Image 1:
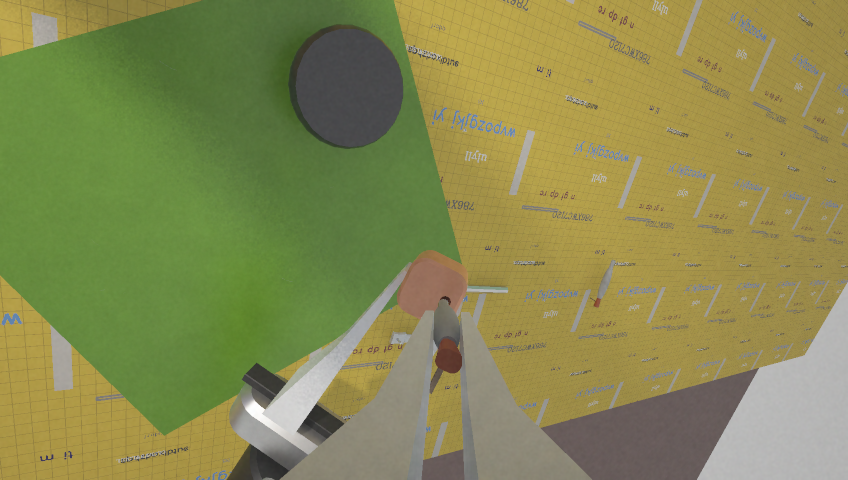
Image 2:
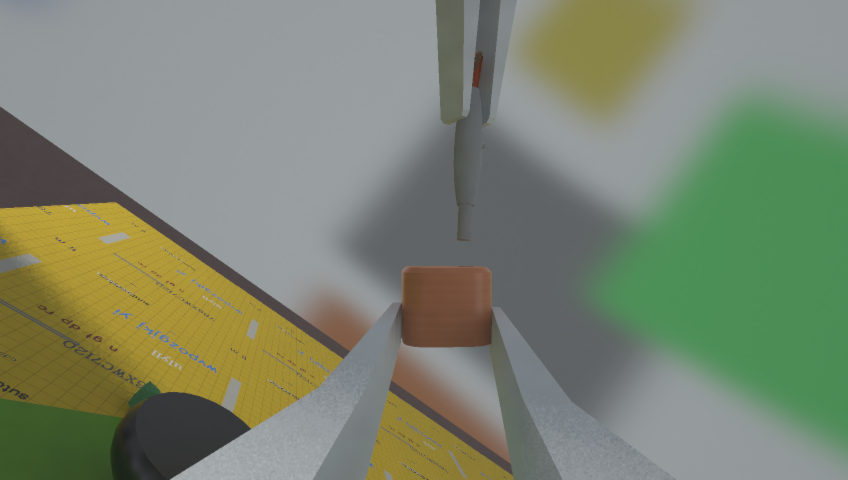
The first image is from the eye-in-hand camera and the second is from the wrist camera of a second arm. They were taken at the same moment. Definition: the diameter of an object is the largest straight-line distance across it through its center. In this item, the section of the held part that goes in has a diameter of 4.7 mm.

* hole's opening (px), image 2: [466, 266]
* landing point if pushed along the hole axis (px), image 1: [445, 298]
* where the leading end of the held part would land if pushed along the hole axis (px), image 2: [463, 266]
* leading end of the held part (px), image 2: [463, 240]
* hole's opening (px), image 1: [445, 301]
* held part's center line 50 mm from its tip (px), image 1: [447, 341]
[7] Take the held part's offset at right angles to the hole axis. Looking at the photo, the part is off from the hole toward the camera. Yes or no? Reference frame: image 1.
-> Yes
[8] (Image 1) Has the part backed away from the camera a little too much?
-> No
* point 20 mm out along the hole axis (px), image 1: [441, 315]
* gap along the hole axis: 8.9 mm
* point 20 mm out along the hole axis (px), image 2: [466, 206]
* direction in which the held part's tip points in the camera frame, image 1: [0.02, -0.07, 1.00]
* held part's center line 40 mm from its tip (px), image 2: [469, 127]
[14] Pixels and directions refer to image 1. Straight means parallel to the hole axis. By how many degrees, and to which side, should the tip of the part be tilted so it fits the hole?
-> 5° to the right
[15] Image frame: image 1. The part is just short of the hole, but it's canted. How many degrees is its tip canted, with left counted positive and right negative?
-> +5°
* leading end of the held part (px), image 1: [443, 304]
